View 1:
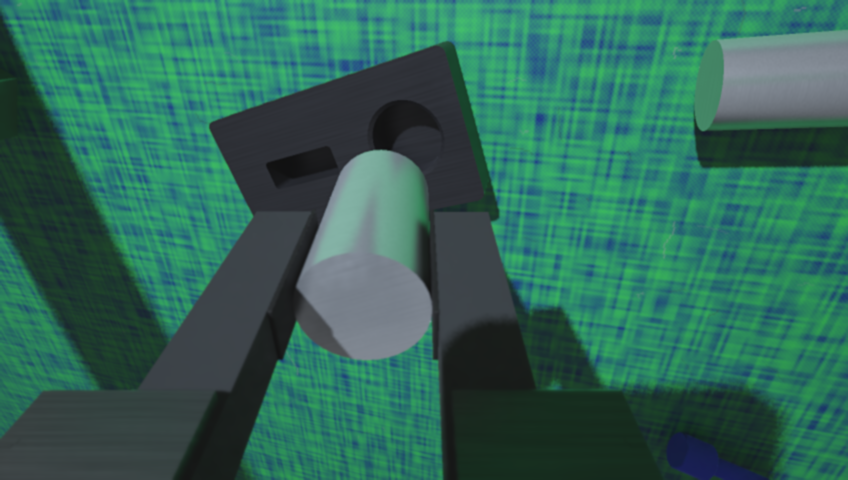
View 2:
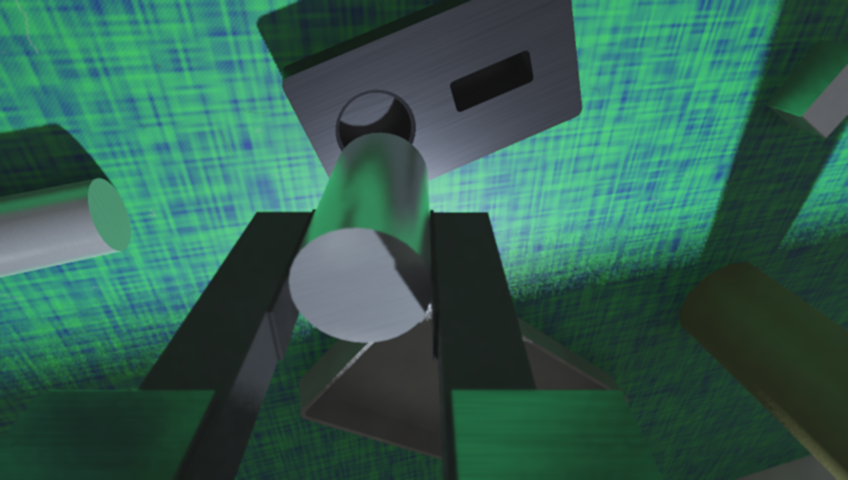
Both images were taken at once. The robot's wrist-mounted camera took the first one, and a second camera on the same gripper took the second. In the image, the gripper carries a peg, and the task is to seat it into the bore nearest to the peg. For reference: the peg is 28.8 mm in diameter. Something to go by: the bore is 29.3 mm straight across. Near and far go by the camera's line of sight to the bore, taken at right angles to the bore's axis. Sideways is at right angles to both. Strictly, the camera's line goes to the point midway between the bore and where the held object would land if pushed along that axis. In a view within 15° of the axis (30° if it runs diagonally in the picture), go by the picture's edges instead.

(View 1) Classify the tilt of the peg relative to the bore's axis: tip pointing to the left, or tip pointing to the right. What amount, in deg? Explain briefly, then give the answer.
Tip at [382, 194]
50 mm back along its center line: [365, 293]
If it were straight, that would be at [307, 280]
The difference has a component of 54.9 px to the right
At about 4.28 px/mm, that's 54.9 / 4.28 = 12.8 mm
Its back end leans asin(12.8 / 50) = 15° that way, so its tip points to the left
=> 15° left
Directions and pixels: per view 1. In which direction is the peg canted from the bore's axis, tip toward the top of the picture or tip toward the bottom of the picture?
up
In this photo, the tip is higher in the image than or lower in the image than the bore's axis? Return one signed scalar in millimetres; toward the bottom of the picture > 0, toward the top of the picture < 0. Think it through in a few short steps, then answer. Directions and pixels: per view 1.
Tip at [382, 194], bore at [405, 141]
Gap along the axis ≈ 48.1 mm
Pushed straight in, it lands at [421, 149]
Its miss has a component of 6.6 px toward the bottom of the picture
Scale that way ≈ 2.42 px/mm
Offset = 6.6 / 2.42 = 2.7 mm
=> 2.7
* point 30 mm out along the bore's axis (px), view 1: [380, 165]
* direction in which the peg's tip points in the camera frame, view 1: [-0.01, -0.52, 0.85]
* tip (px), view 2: [381, 178]
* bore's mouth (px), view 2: [376, 131]
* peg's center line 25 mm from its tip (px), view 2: [374, 217]
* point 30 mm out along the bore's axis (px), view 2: [392, 160]
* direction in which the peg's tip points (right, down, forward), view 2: [-0.01, -0.52, 0.85]
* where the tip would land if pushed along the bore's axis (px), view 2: [358, 126]
